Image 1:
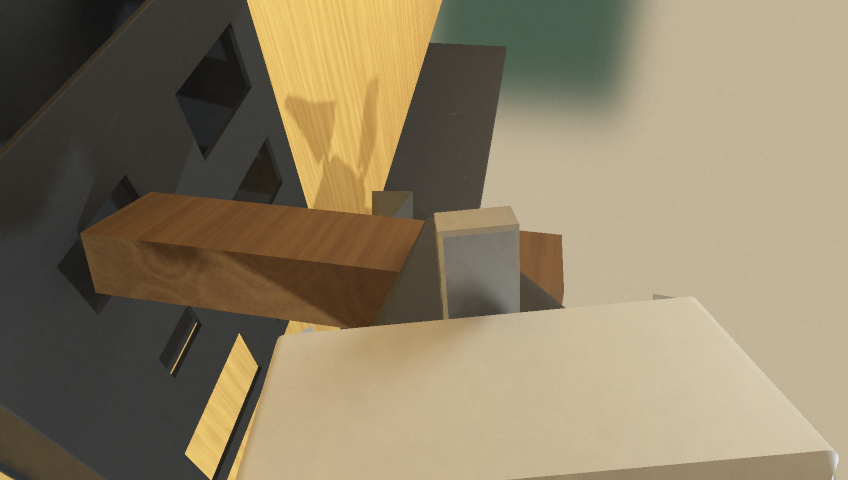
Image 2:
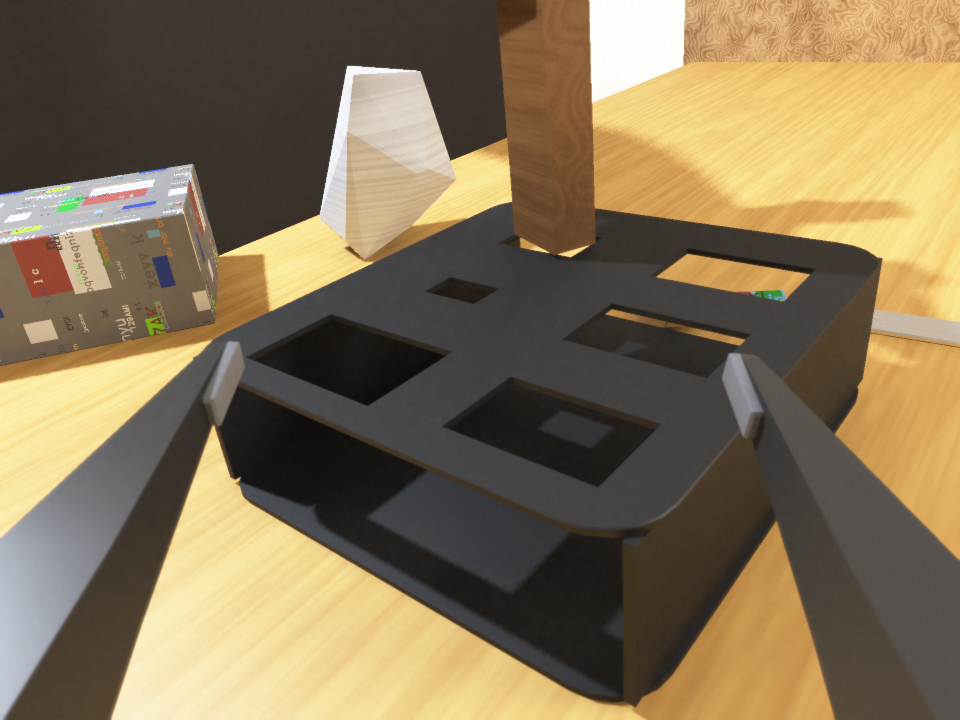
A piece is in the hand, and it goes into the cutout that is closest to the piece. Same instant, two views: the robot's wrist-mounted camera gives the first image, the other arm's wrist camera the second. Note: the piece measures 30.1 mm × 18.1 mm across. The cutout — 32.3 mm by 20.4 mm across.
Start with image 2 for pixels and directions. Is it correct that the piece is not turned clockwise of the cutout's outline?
No
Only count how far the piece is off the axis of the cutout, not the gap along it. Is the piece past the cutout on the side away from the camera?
No
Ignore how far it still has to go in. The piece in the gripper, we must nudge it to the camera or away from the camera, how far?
Away from the camera, 2.8 mm.
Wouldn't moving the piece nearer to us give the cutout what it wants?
No
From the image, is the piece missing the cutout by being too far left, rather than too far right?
No
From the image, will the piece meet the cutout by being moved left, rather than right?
Yes
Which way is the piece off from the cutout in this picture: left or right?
right
